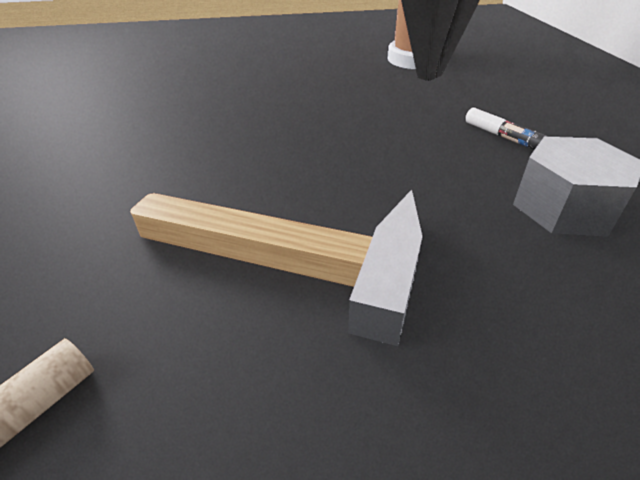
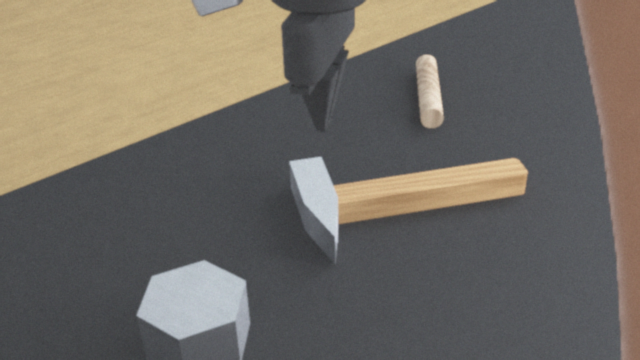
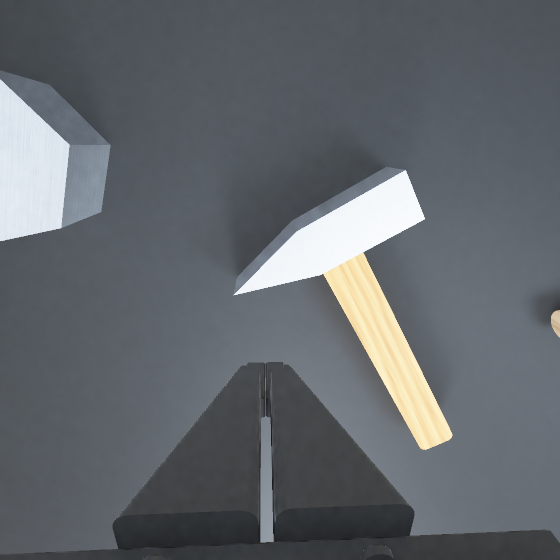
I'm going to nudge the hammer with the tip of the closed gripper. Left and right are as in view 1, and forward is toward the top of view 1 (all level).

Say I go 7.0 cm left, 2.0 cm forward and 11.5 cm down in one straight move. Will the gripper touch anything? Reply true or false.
false
